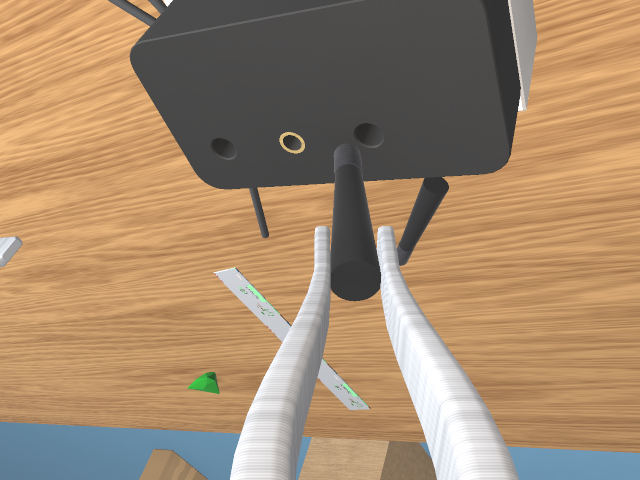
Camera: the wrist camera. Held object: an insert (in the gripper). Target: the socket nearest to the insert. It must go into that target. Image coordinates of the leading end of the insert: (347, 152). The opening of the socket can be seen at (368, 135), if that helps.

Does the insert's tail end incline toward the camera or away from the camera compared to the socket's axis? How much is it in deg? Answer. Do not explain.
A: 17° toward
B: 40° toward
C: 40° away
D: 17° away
A

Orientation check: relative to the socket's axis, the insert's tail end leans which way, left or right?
Right

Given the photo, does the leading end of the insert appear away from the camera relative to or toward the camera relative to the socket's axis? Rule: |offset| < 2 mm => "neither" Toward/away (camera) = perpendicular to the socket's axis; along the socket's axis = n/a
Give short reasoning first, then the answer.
Tip at (347, 152), socket at (368, 135)
Gap along the axis ≈ 3.5 mm
Pushed straight in, it lands at (349, 145)
Its miss has a component of 16.3 px away from the camera
Scale that way ≈ 2.36 px/mm
Offset = 16.3 / 2.36 = 6.9 mm
Answer: Away
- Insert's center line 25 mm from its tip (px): (349, 194)
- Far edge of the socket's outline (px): (364, 145)
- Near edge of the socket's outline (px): (372, 125)
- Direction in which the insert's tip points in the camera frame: [0.00, -0.59, 0.81]
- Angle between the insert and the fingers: 0°
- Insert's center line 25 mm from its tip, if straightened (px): (324, 207)
